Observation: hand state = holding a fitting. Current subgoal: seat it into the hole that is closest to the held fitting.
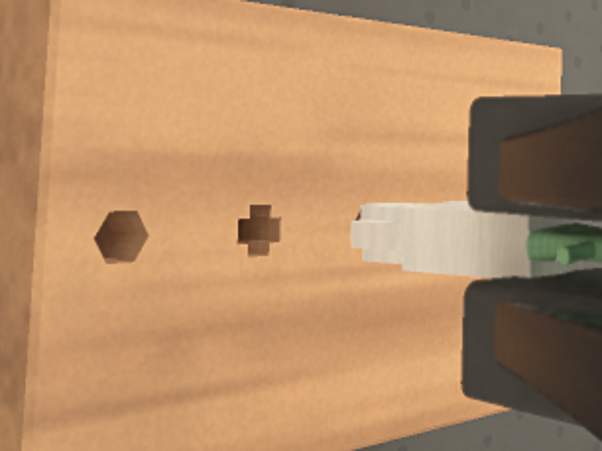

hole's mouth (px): (259, 230)
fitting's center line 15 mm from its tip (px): (487, 237)
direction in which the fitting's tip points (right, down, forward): [-0.80, 0.05, 0.60]
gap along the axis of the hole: 21.7 mm
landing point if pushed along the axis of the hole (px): (240, 218)
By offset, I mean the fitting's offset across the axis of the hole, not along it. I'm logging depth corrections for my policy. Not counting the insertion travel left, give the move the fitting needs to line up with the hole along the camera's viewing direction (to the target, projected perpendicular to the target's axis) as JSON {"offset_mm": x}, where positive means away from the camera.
{"offset_mm": 2.8}
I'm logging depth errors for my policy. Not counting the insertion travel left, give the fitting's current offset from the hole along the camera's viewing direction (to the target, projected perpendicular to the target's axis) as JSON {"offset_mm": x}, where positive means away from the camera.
{"offset_mm": -2.8}
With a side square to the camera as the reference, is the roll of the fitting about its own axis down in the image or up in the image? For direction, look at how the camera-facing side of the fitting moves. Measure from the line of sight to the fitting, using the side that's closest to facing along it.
down
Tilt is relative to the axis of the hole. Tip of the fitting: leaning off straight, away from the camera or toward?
Toward
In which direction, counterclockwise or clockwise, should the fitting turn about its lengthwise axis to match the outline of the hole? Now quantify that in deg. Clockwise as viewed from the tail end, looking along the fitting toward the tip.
4° clockwise
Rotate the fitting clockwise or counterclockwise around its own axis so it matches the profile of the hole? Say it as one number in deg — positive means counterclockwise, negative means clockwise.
-4
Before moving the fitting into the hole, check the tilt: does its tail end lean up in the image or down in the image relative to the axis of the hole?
up
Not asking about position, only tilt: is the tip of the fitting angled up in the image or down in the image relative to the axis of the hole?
down
